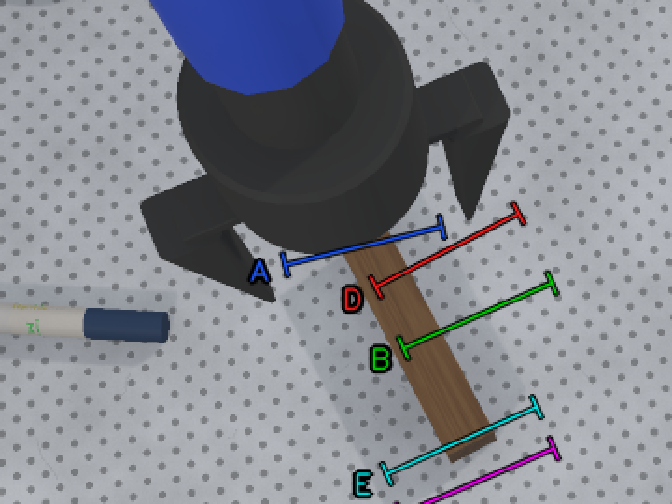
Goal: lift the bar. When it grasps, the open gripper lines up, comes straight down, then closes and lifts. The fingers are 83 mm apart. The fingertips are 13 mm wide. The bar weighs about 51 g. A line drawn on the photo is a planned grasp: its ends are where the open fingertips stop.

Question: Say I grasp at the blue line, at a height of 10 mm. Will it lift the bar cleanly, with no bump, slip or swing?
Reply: Yes.
